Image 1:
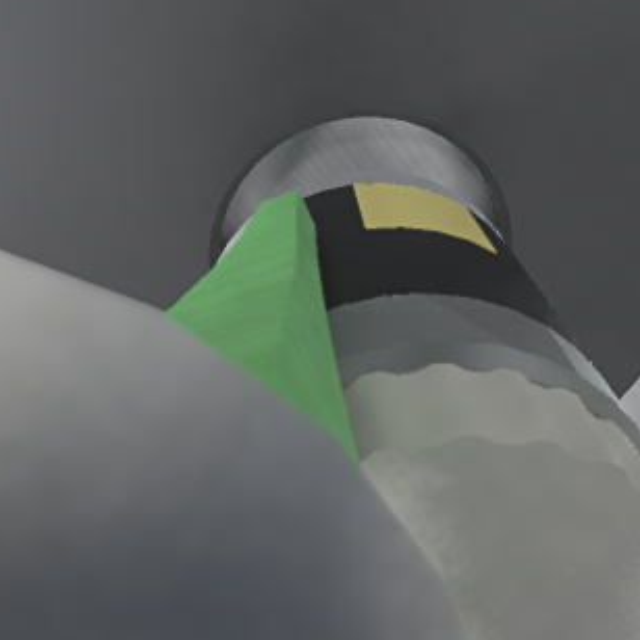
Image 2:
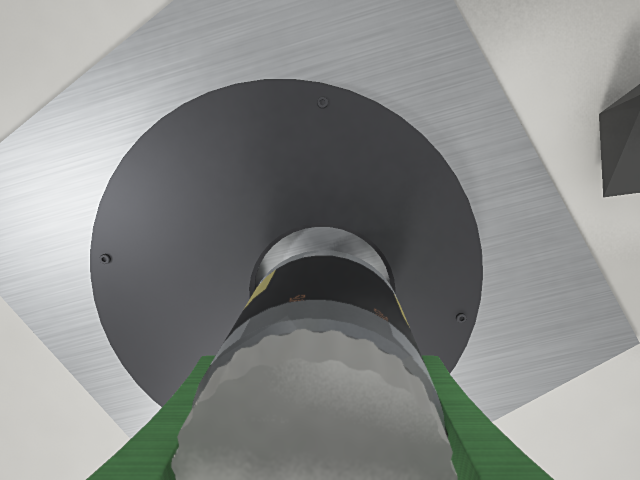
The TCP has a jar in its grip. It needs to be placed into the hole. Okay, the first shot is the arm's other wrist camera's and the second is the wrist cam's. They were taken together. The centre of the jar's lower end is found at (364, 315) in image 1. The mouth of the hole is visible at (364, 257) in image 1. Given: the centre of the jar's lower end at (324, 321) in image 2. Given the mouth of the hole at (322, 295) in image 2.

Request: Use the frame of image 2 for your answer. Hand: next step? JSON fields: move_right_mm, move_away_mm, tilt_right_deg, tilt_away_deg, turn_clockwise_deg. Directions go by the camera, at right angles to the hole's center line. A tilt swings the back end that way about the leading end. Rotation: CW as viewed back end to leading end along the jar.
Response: {"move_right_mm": -1.4, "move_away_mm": -3.2, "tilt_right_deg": 1, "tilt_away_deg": 0, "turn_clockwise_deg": 0}
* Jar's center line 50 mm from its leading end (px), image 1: (403, 496)
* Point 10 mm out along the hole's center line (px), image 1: (369, 277)
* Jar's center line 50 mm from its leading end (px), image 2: (318, 401)
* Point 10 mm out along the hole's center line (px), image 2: (321, 303)
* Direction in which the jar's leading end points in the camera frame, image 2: [0.05, -0.22, 0.98]
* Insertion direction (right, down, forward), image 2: [0.02, -0.22, 0.98]
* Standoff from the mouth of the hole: 21.4 mm
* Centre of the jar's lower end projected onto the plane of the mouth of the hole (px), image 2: (324, 301)
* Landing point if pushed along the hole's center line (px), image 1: (353, 267)
